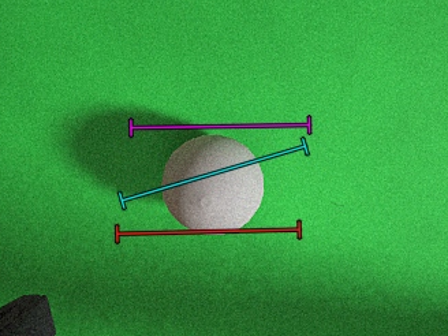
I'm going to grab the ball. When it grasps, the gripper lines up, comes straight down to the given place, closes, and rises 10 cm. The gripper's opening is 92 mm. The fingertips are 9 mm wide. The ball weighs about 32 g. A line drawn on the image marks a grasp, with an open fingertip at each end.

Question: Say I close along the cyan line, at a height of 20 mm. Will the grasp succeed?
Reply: Yes
